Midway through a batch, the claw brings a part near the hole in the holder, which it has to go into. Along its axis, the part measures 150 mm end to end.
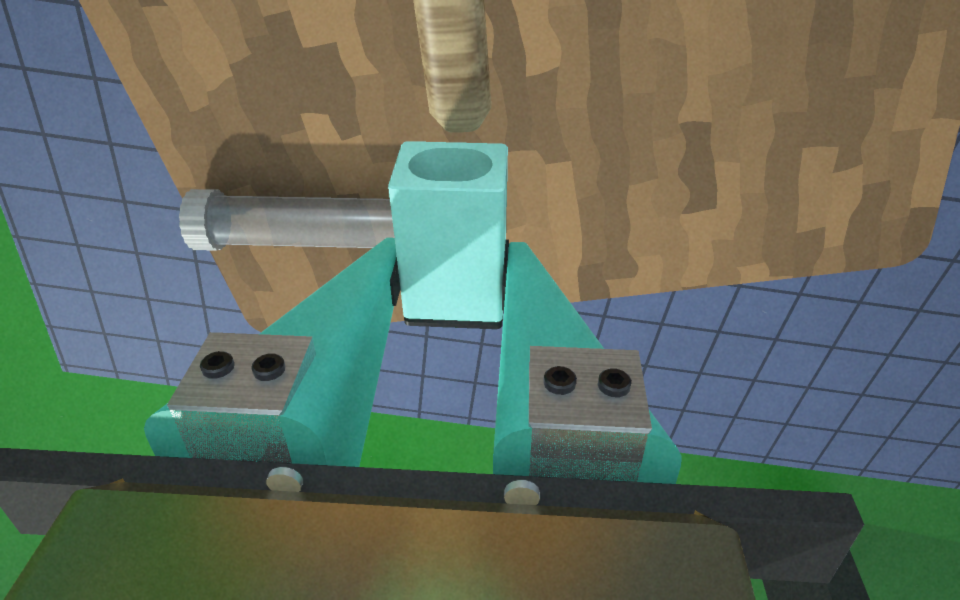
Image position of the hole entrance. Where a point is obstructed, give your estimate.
[450, 164]

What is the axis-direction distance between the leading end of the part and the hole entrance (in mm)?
9.8 mm

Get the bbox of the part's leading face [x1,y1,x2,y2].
[443, 118, 480, 132]

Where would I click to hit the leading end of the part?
[462, 125]

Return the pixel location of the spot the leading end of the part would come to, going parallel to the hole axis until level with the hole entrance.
[463, 168]

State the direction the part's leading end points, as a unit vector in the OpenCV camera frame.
[0.07, 0.68, 0.73]

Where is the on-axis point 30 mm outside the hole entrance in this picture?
[443, 17]

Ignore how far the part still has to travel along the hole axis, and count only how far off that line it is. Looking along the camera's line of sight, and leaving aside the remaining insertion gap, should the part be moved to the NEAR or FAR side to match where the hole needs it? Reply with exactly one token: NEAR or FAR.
FAR

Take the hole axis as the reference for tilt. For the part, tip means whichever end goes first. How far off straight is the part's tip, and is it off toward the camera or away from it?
4.9°, away from the camera

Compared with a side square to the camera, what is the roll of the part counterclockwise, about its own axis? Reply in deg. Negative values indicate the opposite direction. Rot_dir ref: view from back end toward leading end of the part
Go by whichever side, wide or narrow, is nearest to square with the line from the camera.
-6.6

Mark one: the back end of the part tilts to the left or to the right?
left

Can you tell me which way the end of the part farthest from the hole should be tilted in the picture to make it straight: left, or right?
Right

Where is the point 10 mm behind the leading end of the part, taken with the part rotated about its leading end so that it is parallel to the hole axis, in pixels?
[460, 76]
